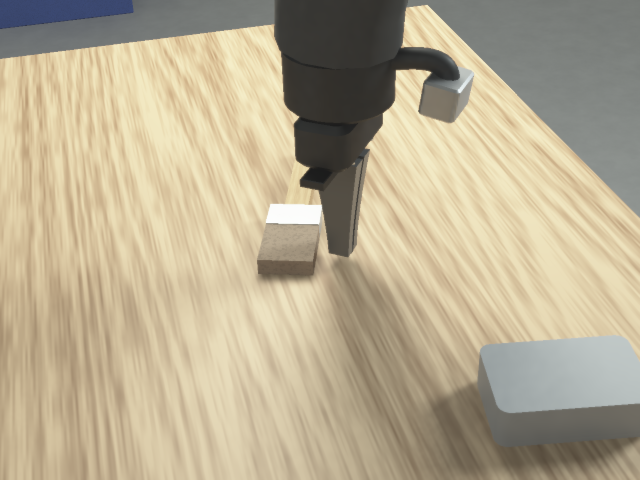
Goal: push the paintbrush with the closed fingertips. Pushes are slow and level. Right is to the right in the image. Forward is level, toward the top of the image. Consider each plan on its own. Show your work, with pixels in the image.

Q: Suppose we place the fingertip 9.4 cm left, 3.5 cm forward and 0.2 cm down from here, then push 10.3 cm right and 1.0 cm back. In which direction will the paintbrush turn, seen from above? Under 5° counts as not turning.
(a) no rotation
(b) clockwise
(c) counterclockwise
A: Center of mass: [296, 211]
Path: [215, 228] to [355, 231]
Looking along the push, its line passes 2.5 cm right of the center of mass.
Pushing on the right turns it counterclockwise.
Answer: c

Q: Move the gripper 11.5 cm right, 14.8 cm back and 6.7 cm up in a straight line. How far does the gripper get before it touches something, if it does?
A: Path of the gripper's tip: [342, 250] to [560, 299]
Height above the table: 0.8 cm to 7.5 cm
Nothing is in the way.
Answer: All the way

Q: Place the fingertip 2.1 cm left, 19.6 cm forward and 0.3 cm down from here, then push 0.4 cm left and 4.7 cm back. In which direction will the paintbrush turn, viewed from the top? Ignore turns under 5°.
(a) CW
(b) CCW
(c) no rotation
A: Center of mass: [296, 211]
Path: [314, 125] to [309, 152]
The line of the push goes through the center of mass.
That leaves almost no lever to turn it.
Answer: c
